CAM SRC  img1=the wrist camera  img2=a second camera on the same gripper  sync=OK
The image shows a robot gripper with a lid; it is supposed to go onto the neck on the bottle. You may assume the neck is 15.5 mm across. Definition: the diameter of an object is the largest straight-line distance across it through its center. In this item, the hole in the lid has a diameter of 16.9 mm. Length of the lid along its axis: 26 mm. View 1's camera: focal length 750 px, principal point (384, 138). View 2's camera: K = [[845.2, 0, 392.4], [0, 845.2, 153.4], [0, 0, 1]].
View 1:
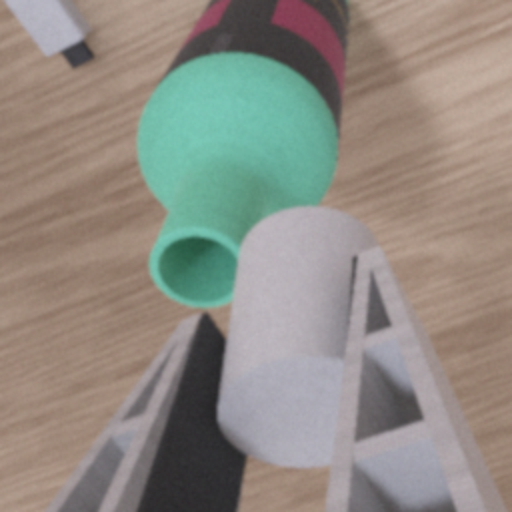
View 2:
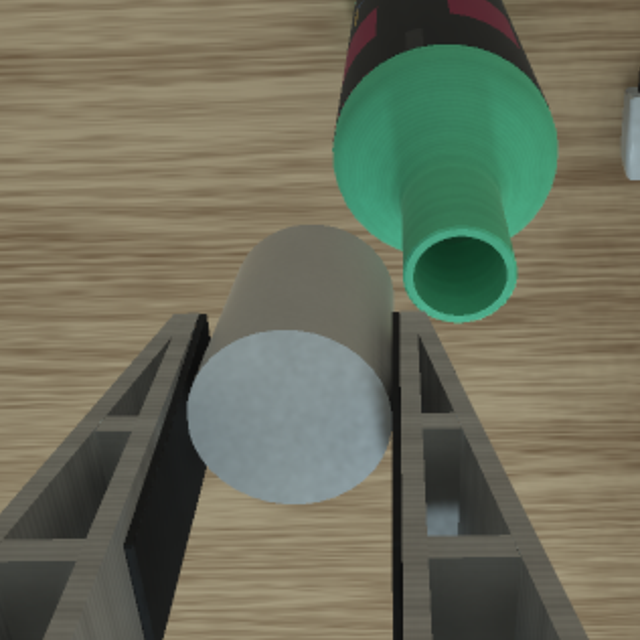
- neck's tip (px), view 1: (199, 270)
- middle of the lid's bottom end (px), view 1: (310, 260)
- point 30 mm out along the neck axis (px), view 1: (147, 428)
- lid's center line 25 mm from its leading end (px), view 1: (307, 410)
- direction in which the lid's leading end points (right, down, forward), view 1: [-0.06, -0.56, 0.83]
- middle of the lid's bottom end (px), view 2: (314, 296)
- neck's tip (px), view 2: (460, 276)
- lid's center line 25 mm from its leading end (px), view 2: (290, 416)
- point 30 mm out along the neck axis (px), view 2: (480, 439)
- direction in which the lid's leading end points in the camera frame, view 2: [0.01, -0.32, 0.95]
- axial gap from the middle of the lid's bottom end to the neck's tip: 6.3 mm
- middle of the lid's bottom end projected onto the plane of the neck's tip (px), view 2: (318, 269)
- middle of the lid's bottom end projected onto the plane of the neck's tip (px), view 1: (314, 234)
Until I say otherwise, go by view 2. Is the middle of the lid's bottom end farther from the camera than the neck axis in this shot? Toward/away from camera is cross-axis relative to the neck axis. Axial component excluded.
no
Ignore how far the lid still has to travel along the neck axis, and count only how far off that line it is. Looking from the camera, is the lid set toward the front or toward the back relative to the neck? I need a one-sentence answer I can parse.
It is set toward the front.
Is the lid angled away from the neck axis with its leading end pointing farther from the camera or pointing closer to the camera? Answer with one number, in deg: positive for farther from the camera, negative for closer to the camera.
6.7
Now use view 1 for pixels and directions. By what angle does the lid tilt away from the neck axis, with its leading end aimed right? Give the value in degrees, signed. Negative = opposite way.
-4.5
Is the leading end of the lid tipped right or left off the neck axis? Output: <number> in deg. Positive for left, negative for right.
4.5
